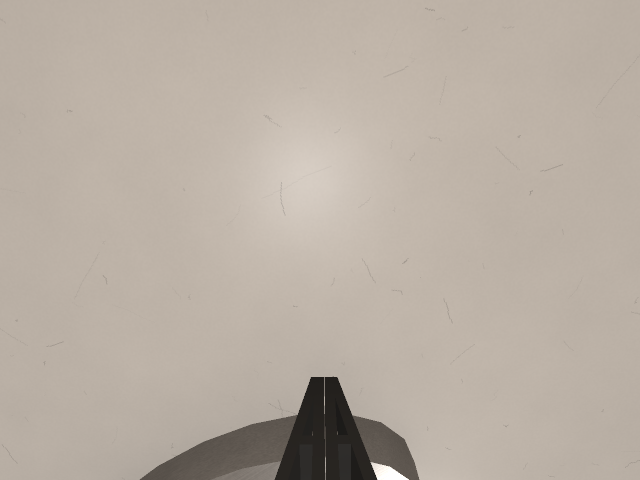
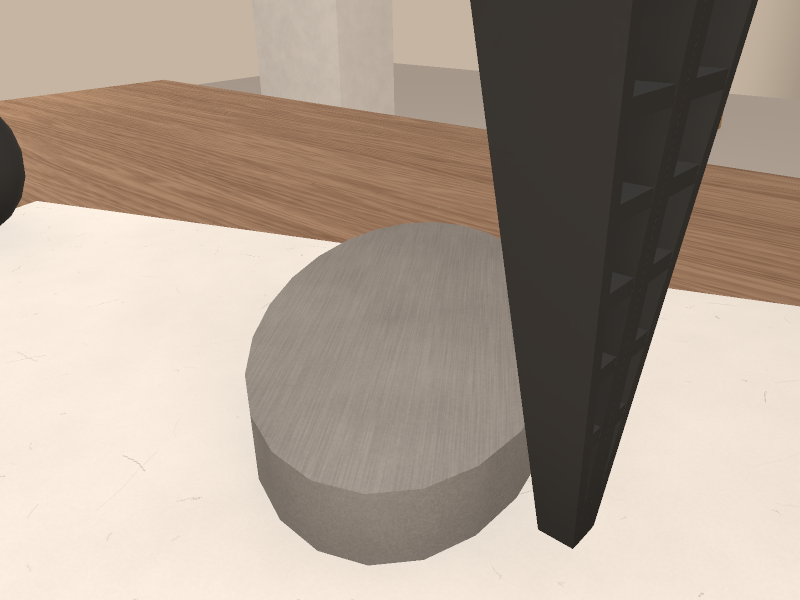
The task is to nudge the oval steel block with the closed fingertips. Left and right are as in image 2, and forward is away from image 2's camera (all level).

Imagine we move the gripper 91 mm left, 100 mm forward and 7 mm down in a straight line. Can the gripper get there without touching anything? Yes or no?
No
